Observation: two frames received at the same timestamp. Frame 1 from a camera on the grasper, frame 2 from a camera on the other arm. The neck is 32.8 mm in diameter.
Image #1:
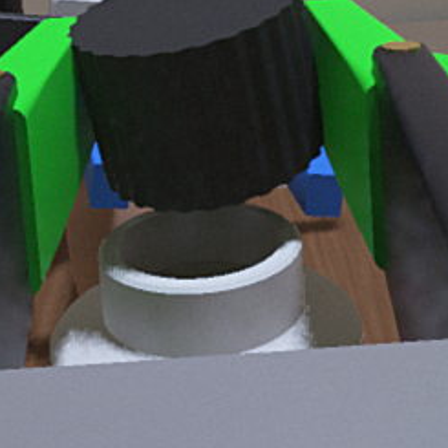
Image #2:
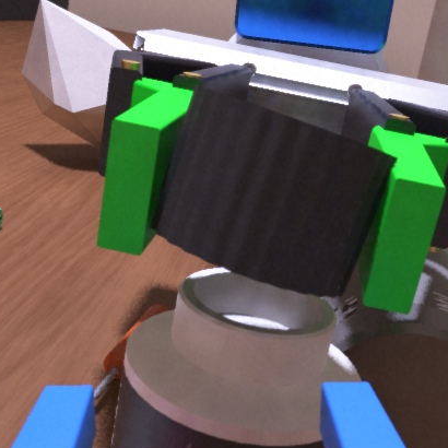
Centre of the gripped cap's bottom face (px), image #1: (215, 147)
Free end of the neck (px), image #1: (199, 239)
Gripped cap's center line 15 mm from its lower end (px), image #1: (197, 67)
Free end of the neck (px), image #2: (258, 298)
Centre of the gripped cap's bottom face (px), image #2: (247, 255)
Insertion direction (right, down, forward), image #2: [-0.18, 0.93, 0.33]
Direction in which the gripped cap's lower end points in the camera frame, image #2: [-0.33, 0.93, 0.18]
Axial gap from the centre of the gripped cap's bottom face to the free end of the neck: 11.9 mm
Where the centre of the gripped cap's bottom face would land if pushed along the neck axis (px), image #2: (235, 312)
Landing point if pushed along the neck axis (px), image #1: (220, 214)
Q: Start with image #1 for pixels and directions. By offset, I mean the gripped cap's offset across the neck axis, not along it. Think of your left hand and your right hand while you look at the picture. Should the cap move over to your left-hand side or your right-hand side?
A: It should move over to the left-hand side.
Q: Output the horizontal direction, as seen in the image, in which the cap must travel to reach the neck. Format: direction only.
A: left
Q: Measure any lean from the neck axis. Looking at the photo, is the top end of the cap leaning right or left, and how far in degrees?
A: Left, 8.3°
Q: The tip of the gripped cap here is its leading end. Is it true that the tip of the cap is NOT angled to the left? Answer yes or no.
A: yes
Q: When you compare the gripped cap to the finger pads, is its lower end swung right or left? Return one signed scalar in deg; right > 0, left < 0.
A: 8.1
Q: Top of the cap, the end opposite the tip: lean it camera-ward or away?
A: Away
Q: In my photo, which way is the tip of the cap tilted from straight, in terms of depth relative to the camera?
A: Away from the camera
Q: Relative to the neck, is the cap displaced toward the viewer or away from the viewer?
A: Away from the viewer
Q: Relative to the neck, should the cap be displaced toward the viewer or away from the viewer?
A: Toward the viewer
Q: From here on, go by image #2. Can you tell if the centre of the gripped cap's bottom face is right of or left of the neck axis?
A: Left
